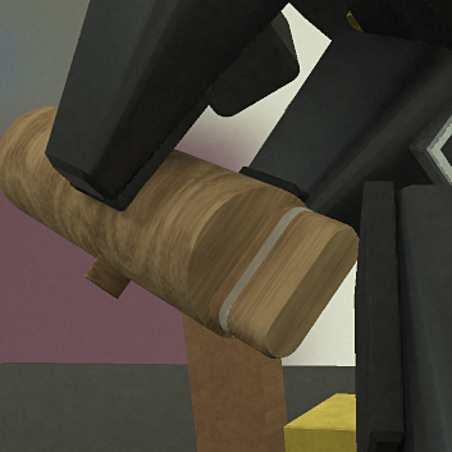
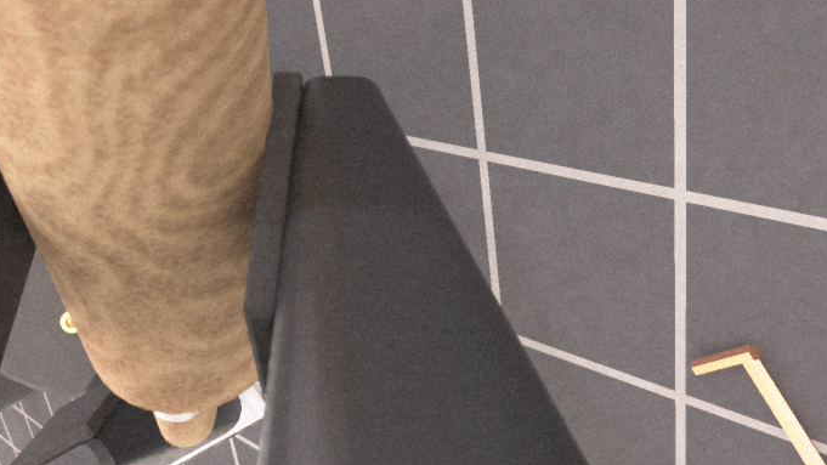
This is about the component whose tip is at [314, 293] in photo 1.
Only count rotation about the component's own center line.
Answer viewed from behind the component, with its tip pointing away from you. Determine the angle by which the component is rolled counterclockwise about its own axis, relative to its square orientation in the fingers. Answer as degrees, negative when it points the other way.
-4
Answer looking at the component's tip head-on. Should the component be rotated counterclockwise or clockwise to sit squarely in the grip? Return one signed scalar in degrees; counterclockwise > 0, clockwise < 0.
-4
